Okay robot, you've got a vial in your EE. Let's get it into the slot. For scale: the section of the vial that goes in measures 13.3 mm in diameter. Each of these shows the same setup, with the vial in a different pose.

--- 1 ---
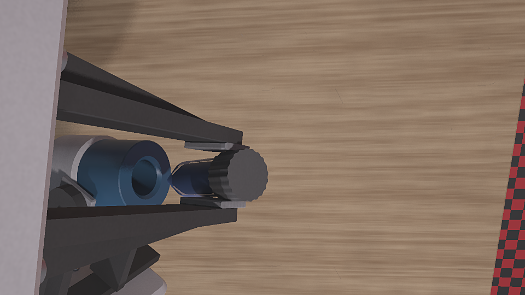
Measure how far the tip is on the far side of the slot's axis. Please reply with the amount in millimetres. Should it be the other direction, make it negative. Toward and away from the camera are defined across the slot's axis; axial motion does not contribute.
5.8

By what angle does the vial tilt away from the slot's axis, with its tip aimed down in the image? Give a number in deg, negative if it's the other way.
4.4

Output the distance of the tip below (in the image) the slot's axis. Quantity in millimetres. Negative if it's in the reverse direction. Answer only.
0.3

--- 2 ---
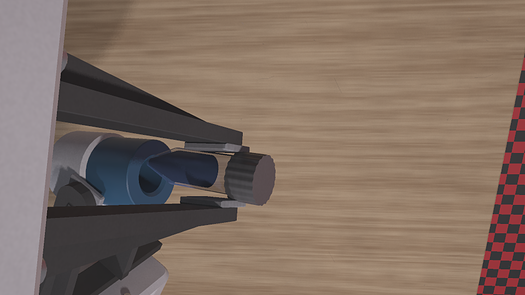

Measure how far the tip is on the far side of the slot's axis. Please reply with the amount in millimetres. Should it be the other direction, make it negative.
-12.5

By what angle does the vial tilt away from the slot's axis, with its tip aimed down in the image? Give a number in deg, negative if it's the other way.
-2.8

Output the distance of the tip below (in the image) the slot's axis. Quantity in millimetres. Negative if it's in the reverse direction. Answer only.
-5.2

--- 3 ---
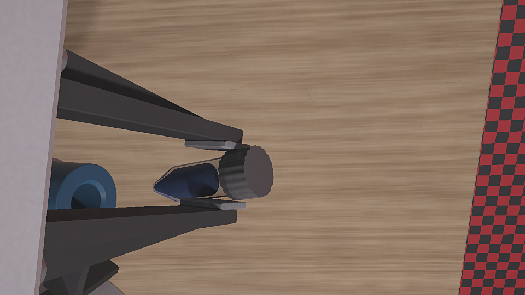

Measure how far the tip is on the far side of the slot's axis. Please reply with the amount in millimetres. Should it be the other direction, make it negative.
9.7

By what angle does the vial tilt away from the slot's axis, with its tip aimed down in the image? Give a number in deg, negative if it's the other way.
9.6

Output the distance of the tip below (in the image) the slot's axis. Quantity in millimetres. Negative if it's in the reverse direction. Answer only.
-7.9

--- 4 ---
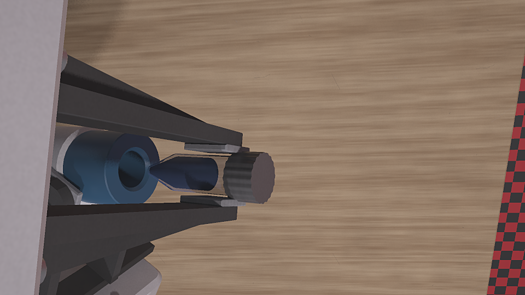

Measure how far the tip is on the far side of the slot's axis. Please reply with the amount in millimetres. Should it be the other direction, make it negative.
0.0

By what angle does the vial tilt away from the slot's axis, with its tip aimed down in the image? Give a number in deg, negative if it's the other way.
0.0

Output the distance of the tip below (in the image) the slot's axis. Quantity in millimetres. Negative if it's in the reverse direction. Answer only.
0.0

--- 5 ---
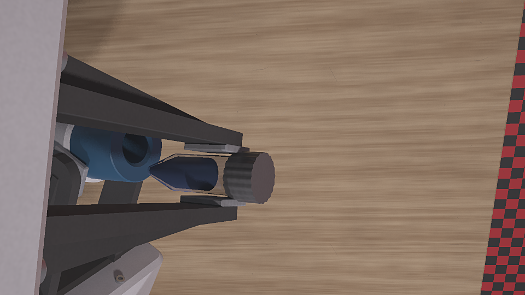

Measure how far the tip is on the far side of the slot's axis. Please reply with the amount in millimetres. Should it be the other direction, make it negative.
-6.7

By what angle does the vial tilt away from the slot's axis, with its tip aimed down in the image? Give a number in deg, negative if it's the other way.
0.0

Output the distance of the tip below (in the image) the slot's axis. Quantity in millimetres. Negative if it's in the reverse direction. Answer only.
9.1

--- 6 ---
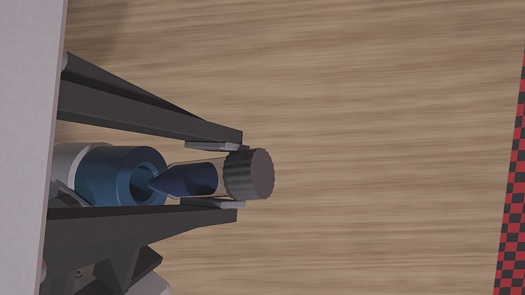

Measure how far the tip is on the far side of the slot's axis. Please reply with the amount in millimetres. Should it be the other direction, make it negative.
-3.6

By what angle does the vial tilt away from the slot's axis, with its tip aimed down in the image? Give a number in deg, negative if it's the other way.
6.1

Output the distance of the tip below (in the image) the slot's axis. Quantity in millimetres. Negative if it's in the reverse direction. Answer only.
-0.2

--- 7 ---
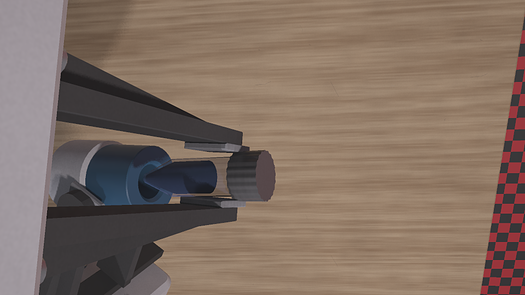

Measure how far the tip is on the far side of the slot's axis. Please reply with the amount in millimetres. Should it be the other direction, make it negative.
-14.9

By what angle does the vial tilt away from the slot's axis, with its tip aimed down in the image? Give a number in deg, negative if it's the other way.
4.7

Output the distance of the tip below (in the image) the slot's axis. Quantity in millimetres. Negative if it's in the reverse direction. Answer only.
-1.0

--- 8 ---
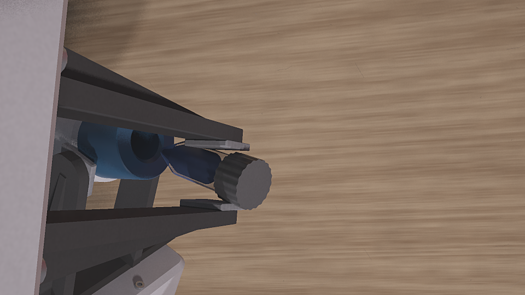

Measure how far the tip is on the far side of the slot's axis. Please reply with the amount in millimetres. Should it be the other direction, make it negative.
5.4

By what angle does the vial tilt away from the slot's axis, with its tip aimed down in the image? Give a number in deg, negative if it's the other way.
-13.1

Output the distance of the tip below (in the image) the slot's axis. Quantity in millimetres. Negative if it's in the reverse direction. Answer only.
4.0
